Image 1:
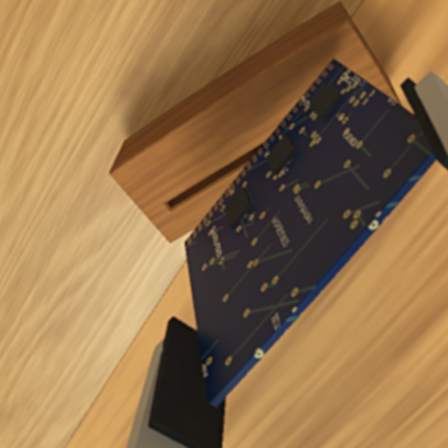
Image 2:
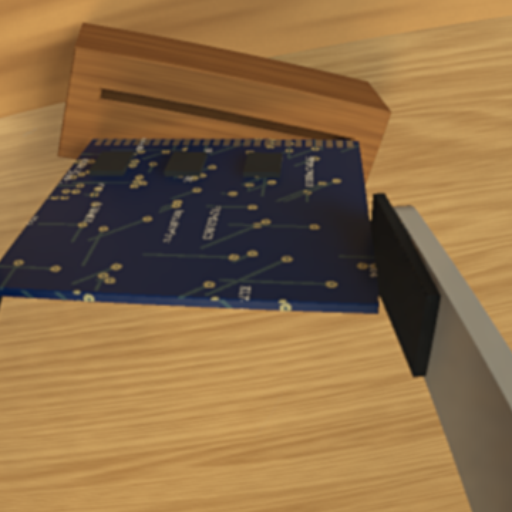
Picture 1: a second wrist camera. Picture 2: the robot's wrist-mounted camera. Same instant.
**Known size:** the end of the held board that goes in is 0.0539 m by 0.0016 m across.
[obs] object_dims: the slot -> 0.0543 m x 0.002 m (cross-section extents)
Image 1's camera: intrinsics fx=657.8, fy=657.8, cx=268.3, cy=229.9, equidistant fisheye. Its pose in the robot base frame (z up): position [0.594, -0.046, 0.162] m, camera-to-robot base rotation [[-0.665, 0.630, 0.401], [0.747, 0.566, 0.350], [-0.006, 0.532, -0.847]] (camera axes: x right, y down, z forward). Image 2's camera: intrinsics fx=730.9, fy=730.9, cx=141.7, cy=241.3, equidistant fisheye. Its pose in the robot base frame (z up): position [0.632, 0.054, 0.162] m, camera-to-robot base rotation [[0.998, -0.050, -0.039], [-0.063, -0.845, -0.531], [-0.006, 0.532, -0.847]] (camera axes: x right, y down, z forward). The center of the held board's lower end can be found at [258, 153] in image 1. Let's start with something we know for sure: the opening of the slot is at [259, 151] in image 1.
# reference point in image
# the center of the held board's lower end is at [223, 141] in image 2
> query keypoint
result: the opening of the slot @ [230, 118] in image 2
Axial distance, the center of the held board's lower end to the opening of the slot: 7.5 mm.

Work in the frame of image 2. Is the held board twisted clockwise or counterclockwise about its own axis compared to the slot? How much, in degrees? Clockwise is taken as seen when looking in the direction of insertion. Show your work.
Across its leading end, its midline runs from [96, 141] to [355, 144]
Matched to the slot, that would run from [97, 108] to [348, 178]
So it's rolled about 16° counterclockwise
Answer: 16 degrees counterclockwise

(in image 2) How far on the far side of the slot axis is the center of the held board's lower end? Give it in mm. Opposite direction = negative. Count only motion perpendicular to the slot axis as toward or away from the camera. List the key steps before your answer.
Image 2: leading end at [223, 141], slot at [230, 118]
Image 1: leading end at [258, 153], slot at [259, 151]
Let g be the gap along the axis, d the offset away from image 2's camera, and s the offset to the right in image 2
s ≈ -2.5 mm
In image 2 it looks 4.1 mm out along the axis: 0.4 g + 0.92 d + 0.02 s = 4.1
In image 1 it looks 0.7 mm out along the axis: 0.43 g - 0.41 d + 0.81 s = 0.7
Solving: g = 7.5 mm, d = 1.2 mm
Answer: 1.2

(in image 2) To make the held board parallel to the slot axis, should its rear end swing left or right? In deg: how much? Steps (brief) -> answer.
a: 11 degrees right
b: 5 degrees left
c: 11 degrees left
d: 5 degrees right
Leading end at [223, 141]
50 mm back along its center line: [180, 270]
If it were straight, that would be at [254, 289]
The difference has a component of 67.7 px left
At about 7.15 px/mm, that's 67.7 / 7.15 = 9.5 mm
Its rear end leans asin(9.5 / 50) = 11° that way, so its leading end points right
Answer: a

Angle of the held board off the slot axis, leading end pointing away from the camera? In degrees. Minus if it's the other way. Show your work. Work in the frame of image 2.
Leading end at [223, 141]
50 mm back along its center line: [180, 270]
If it were straight, that would be at [254, 289]
The difference has a component of 30.0 px closer to the camera
At about 5.85 px/mm, that's 30.0 / 5.85 = 5.1 mm
Its rear end leans asin(5.1 / 50) = 6° that way, so its leading end points farther from the camera
Answer: 6

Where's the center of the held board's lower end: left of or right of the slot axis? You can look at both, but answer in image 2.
Left
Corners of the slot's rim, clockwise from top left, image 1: [167, 202], [355, 88], [359, 95], [172, 208]
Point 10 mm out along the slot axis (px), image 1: [258, 170]
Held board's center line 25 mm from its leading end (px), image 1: [280, 196]
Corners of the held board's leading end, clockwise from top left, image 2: [96, 138], [355, 140], [355, 147], [97, 145]
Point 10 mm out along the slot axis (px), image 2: [235, 138]
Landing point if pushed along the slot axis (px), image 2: [219, 127]
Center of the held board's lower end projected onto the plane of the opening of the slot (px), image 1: [259, 140]

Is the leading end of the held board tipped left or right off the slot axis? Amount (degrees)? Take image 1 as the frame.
10 degrees left

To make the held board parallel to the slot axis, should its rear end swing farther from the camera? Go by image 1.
Yes

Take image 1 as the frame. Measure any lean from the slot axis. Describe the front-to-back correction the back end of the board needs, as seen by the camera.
Leaning away from the camera

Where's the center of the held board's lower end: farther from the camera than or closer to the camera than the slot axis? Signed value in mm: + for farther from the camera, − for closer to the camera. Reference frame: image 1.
-2.8

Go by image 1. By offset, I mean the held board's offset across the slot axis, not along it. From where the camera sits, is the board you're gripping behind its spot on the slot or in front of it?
In front
